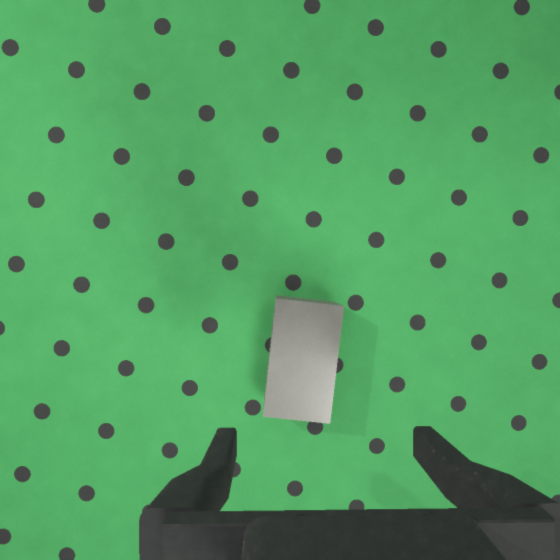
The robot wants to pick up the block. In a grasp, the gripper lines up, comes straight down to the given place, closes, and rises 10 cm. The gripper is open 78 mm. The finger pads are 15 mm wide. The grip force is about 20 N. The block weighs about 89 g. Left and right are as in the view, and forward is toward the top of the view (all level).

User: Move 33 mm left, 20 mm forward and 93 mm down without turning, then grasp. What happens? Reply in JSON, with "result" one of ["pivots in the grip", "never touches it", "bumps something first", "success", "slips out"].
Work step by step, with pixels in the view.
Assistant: Open fingertips: (201, 352) and (314, 351)
Their height above the table: 6 mm
Way in: a finger hits the block at (321, 372).
Answer: {"result": "bumps something first"}

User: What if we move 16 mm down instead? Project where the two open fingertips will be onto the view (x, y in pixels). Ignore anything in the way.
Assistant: (239, 428) and (400, 426)

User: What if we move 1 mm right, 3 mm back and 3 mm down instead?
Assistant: (238, 447) and (411, 446)

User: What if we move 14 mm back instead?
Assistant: (236, 475) and (412, 473)

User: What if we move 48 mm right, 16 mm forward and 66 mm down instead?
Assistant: (325, 367) and (449, 367)

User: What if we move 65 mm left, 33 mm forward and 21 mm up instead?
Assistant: (57, 383) and (264, 383)

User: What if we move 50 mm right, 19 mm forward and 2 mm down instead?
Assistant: (348, 399) and (520, 398)

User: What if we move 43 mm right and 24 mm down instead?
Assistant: (326, 420) and (478, 419)
